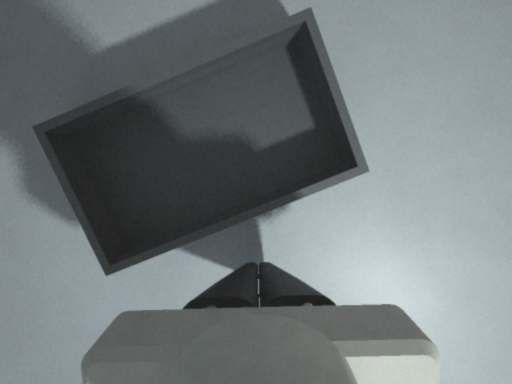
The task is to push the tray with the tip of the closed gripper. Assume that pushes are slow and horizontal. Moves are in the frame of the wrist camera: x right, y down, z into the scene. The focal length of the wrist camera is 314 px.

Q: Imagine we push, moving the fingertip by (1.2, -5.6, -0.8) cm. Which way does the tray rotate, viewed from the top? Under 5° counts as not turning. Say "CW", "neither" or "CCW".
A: CCW

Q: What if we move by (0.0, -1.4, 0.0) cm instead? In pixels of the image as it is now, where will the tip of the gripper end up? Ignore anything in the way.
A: (258, 247)
